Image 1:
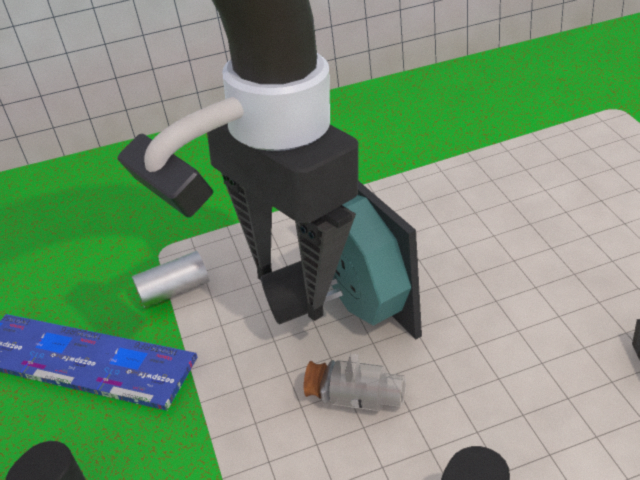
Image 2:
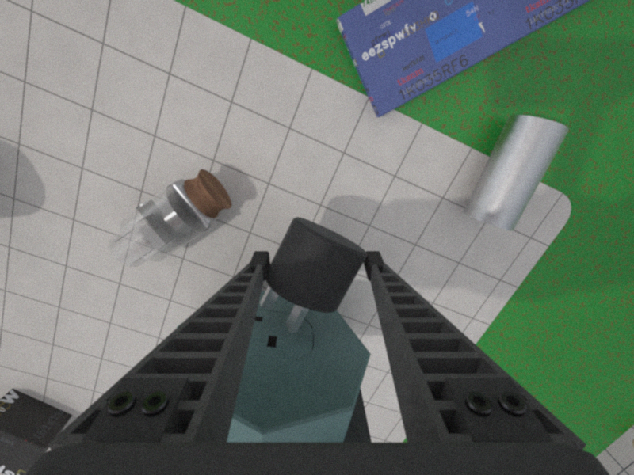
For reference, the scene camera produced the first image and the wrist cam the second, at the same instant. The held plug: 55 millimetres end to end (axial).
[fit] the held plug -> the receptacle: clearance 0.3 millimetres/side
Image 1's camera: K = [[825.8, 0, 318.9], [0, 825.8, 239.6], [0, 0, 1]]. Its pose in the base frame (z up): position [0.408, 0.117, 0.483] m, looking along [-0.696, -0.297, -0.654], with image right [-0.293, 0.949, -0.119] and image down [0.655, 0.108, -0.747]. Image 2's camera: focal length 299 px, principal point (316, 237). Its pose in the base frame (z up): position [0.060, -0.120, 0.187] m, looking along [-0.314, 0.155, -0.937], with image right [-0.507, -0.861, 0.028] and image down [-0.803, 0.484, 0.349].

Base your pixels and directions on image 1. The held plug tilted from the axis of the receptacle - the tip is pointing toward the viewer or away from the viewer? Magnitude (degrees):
18° toward
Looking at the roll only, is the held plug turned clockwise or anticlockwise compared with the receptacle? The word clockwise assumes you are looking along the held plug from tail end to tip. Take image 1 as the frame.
Anticlockwise
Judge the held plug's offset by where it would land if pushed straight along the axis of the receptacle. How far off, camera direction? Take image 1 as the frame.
7.4 mm too far from the camera.
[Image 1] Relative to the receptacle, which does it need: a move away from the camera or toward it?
toward
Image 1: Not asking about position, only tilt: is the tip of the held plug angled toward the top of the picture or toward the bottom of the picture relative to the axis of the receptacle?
Down
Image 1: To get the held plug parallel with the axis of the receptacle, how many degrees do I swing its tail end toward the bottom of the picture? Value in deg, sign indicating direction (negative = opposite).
6
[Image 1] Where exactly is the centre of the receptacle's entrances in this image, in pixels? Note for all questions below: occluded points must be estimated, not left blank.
(344, 271)
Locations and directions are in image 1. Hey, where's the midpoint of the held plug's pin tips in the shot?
(335, 274)
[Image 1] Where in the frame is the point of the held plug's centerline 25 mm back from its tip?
(304, 286)
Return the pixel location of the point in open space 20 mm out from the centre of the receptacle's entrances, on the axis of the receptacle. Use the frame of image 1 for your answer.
(321, 283)
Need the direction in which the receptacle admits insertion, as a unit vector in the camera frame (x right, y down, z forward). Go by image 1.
[0.85, -0.42, 0.32]
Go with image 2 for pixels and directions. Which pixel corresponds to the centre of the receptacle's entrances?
(273, 332)
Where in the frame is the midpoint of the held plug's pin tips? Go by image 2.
(286, 320)
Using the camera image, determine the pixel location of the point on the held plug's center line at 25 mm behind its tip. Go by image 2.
(306, 282)
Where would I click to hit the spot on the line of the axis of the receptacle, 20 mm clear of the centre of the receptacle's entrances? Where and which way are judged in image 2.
(279, 300)
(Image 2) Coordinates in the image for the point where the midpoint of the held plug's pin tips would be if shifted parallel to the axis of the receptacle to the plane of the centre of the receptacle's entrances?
(284, 328)
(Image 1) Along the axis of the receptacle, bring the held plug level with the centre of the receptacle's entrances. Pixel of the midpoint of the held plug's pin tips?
(340, 272)
